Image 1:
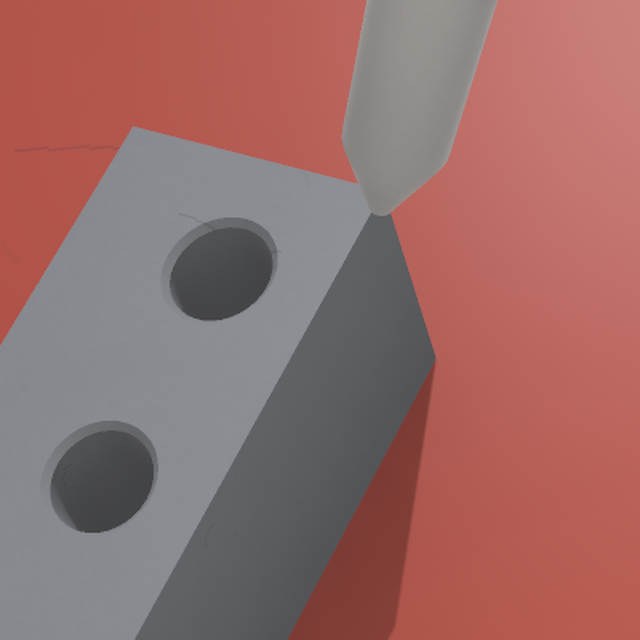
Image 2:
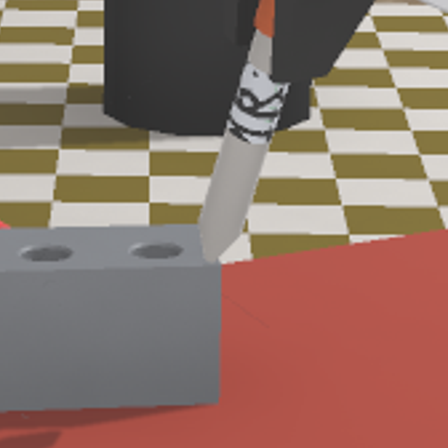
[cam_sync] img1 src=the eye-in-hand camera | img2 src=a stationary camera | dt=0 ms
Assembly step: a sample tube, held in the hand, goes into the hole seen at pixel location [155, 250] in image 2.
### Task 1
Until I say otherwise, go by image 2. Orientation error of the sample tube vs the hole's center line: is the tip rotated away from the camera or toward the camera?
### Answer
away

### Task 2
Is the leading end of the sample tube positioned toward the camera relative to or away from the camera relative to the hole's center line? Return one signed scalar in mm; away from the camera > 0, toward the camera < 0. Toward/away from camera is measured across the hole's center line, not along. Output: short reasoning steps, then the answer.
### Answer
Image 2: tip at x=209, y=259, hole at x=155, y=250
Image 1: tip at x=380, y=205, hole at x=218, y=269
Let g be the gap along the axis, d the offset away from image 2's camera, and s the offset to the right in image 2
s ≈ 14.0 mm
In image 2 it looks -2.1 mm out along the axis: 0.95 g + 0.31 d = -2.1
In image 1 it looks 19.0 mm across the axis (right is positive): -0.48 d + 0.88 s = 19.0
Solving: g = 2.3 mm, d = -13.9 mm
So: -13.9

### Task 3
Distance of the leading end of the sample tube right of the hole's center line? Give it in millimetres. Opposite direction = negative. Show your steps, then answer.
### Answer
Tip at x=209, y=259, hole at x=155, y=250
Gap along the axis ≈ 2.4 mm
Pushed straight in, it lands at x=209, y=268
Its miss has a component of 54.4 px right
Scale that way ≈ 3.9 px/mm
Offset = 54.4 / 3.9 = 13.9 mm
So: 13.9

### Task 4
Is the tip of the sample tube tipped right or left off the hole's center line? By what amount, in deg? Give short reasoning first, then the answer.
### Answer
Tip at x=209, y=259
50 mm back along its center line: x=261, y=94
If it were straight, that would be at x=213, y=67
The difference has a component of 46.9 px right
At about 4.08 px/mm, that's 46.9 / 4.08 = 11.5 mm
Its back end leans asin(11.5 / 50) = 13° that way, so its tip points left
So: left, 13 deg
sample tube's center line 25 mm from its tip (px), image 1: x=424, y=26
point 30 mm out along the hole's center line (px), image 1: x=118, y=89
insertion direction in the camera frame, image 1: [0.31, 0.35, 0.88]
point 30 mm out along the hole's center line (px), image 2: x=156, y=138
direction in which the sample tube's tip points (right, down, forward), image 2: [-0.26, 0.79, 0.56]
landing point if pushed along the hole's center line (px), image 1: x=384, y=218
